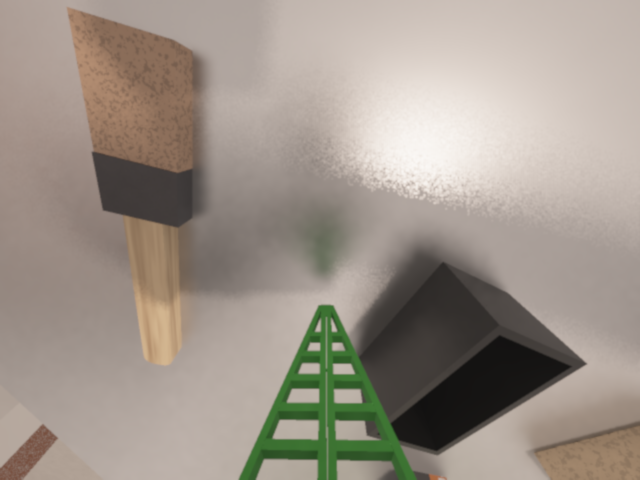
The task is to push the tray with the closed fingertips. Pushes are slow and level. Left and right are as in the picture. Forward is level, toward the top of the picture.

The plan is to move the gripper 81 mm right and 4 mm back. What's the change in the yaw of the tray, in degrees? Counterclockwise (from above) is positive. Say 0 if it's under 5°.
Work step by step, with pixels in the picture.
The push goes from (325, 307) to (471, 314).
In the picture, it goes mostly right.
The center of mass is at (437, 355). Projected to the push's height, it's at (434, 349).
The push's line passes above the center of mass.
Pushing right, above the center of mass, turns it clockwise.
Answer: -34

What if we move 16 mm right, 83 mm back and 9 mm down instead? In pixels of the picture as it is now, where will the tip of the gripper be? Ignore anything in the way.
(346, 382)

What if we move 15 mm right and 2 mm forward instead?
(354, 304)

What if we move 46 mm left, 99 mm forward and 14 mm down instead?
(218, 100)

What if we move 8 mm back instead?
(325, 318)

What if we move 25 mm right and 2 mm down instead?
(371, 305)
